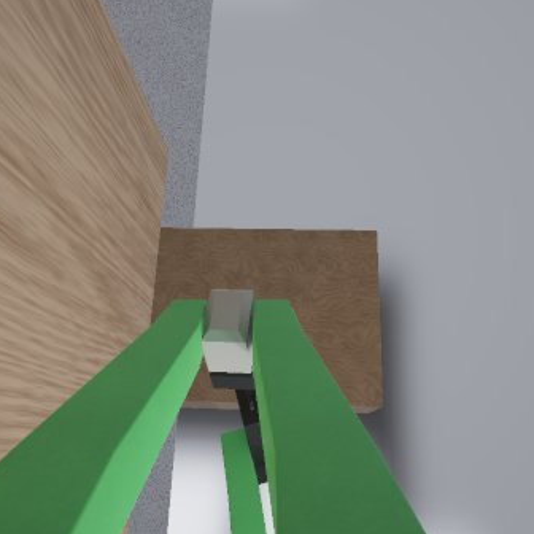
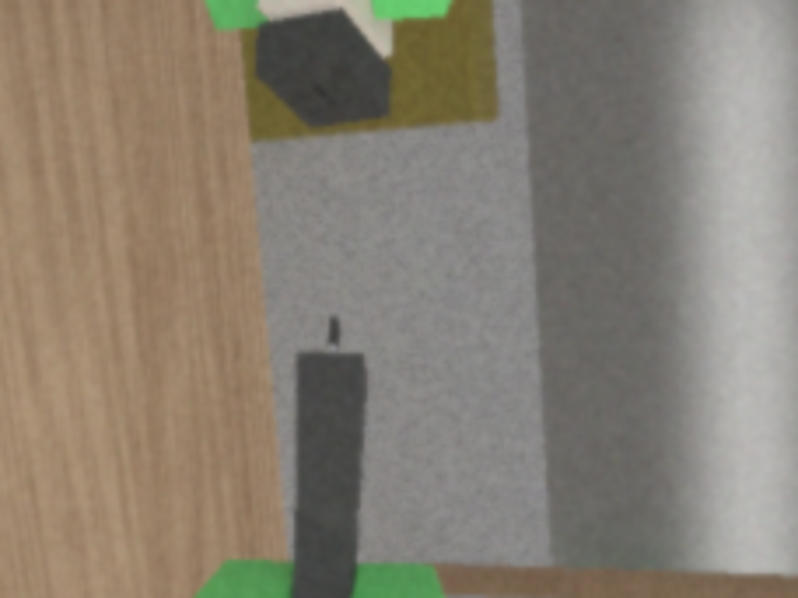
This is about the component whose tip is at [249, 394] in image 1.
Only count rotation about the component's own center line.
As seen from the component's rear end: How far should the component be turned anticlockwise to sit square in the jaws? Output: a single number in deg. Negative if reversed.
0.0
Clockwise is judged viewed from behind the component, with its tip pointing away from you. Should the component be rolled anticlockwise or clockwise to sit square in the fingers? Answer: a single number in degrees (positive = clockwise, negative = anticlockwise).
0.0
